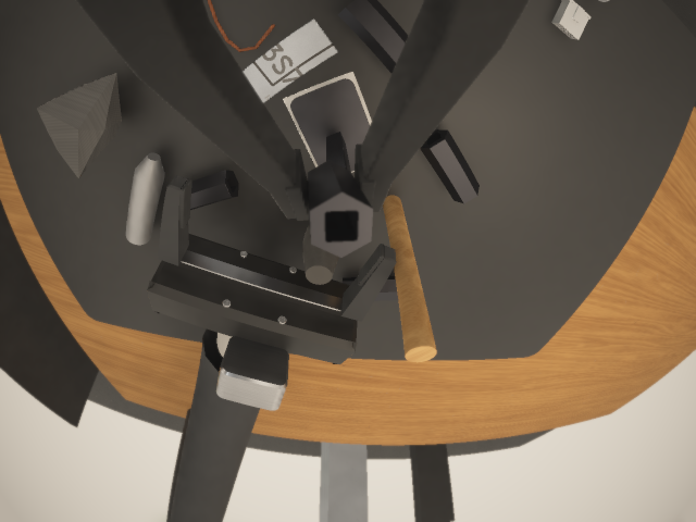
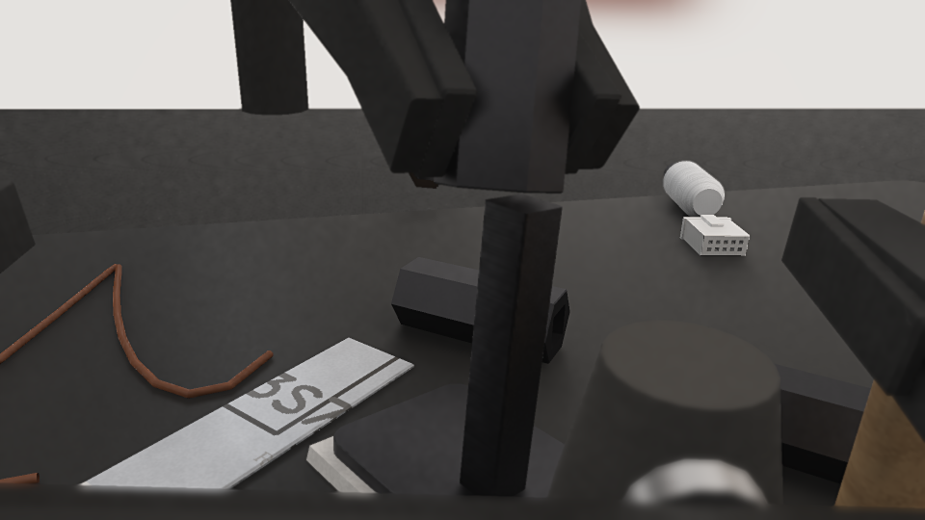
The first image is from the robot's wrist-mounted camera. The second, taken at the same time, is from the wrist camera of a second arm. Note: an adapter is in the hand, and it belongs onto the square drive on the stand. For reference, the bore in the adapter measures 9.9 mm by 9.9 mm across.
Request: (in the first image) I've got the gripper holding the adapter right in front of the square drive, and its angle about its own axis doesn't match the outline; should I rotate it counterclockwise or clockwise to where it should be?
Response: Rotate it 23° counterclockwise.

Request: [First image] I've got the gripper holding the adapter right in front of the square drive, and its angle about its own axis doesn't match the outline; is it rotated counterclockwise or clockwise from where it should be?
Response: It's rotated 23° clockwise from where it should be.

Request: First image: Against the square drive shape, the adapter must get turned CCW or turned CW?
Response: CCW

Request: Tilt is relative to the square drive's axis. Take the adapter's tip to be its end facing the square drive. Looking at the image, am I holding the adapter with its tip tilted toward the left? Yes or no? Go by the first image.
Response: Yes

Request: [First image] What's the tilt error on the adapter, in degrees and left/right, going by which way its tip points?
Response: 4° left

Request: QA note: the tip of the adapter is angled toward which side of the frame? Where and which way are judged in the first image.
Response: Left

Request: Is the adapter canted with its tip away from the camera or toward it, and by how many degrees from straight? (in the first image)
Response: Tip away from the camera, 10°

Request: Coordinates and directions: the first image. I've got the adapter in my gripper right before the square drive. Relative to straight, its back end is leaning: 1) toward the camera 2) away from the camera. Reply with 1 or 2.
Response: 1

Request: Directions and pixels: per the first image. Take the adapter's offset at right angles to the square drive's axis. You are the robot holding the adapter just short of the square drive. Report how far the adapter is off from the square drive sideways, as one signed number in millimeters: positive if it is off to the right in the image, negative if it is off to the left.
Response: -5 mm

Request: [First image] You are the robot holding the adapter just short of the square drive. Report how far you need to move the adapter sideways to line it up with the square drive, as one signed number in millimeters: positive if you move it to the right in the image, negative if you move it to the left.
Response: +5 mm

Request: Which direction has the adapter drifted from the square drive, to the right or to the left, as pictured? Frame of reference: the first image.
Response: It has drifted to the left.
